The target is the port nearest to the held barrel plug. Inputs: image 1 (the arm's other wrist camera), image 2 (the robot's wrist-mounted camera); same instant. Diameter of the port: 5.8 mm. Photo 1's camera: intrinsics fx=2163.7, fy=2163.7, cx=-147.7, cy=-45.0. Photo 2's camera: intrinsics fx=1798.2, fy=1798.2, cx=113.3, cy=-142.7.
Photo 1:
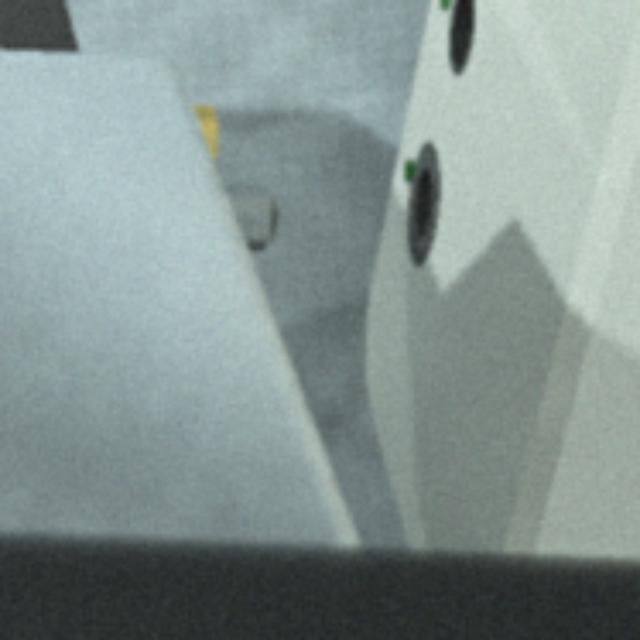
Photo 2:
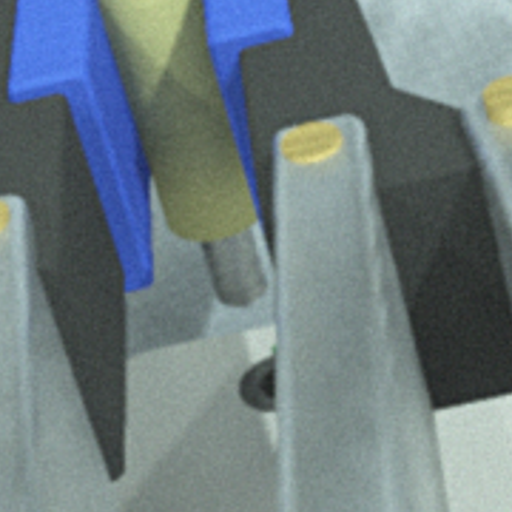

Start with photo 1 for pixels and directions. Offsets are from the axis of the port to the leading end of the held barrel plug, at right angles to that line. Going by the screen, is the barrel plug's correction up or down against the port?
The correction is up on the screen.
